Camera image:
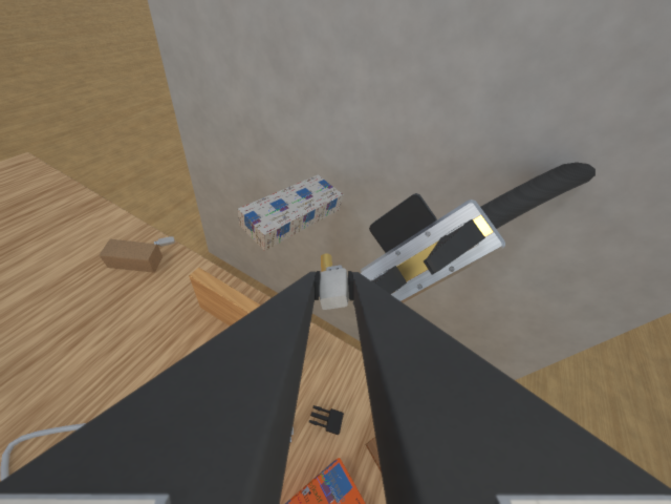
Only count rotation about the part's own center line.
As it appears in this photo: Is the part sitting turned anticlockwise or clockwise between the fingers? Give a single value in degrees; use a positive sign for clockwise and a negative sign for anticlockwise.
-11
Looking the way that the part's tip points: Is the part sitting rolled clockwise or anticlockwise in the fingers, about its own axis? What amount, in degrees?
anticlockwise, 11°
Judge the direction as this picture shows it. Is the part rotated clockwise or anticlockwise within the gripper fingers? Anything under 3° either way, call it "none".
anticlockwise
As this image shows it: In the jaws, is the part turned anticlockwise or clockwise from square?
anticlockwise
